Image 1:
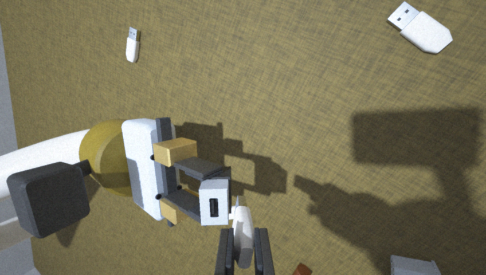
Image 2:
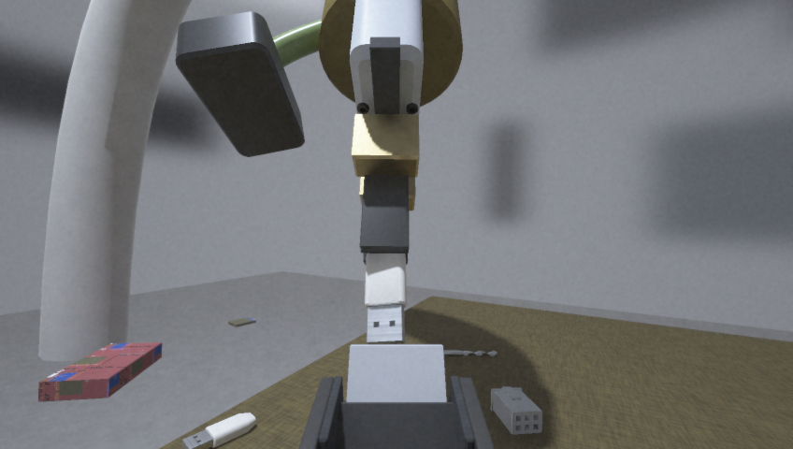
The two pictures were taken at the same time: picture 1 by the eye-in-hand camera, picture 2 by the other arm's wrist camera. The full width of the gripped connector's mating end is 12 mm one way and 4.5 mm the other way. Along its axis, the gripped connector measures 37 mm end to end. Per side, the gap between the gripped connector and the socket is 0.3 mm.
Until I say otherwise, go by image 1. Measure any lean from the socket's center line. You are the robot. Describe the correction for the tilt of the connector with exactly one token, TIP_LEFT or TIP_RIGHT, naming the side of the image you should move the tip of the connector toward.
TIP_RIGHT
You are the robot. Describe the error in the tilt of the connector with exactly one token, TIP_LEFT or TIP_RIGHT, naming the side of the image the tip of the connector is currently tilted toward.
TIP_LEFT
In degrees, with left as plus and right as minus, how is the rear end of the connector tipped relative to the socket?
-2°
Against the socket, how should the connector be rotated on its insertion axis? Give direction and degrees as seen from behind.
Anticlockwise 11°
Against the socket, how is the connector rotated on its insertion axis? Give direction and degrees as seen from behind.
Clockwise 11°
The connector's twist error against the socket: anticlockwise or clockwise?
The twist error is clockwise.
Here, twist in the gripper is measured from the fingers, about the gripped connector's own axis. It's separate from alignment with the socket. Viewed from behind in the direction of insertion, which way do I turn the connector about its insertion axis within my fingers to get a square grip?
Anticlockwise
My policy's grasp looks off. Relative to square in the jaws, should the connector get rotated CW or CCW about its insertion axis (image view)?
CCW
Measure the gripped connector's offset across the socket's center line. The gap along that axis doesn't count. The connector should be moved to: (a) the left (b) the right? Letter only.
a
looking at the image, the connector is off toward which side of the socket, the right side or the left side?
the right side
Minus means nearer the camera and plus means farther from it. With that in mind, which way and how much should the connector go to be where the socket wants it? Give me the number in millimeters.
+4.9 mm
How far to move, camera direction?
4.9 mm away from the camera.
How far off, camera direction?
4.9 mm too close to the camera.
